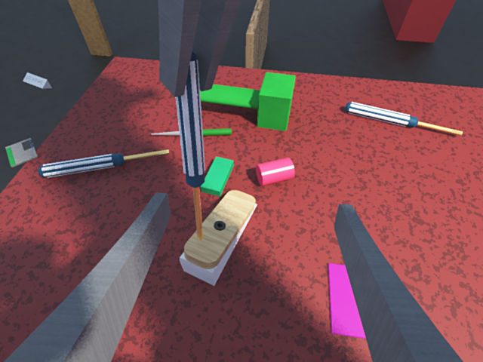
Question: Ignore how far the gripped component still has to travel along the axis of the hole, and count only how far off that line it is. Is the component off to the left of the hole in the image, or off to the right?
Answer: It's off to the left.
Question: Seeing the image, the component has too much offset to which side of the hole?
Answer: The left
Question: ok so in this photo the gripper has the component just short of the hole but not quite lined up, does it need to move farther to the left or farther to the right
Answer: farther to the right
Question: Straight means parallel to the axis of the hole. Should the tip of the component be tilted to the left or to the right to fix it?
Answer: The tip should be tilted to the left.
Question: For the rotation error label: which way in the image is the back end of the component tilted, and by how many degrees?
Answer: Left, 6°
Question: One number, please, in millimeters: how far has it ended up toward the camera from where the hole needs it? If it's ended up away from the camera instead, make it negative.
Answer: +19.0 mm
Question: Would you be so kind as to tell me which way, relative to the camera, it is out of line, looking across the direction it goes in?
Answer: Toward the camera
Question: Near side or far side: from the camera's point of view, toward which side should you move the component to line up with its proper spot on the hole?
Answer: Far side
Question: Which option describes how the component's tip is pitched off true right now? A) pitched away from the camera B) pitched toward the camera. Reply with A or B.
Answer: B
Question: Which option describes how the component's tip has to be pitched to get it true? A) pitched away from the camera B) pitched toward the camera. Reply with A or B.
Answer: A
